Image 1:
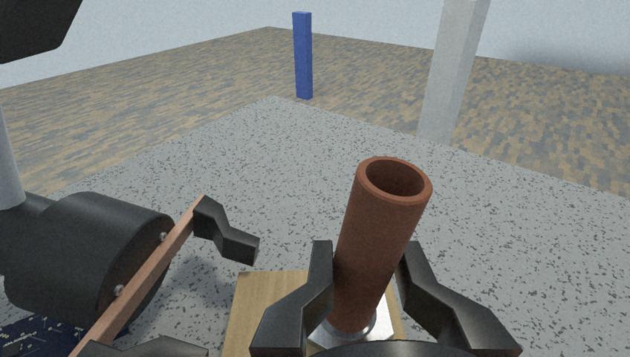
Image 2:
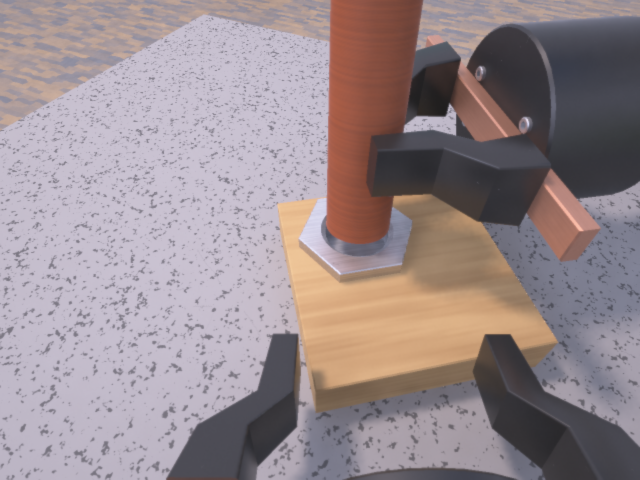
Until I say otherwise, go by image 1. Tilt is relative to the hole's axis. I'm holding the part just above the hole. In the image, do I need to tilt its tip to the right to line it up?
Yes
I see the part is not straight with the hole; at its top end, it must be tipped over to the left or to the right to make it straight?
It must be tipped to the left.
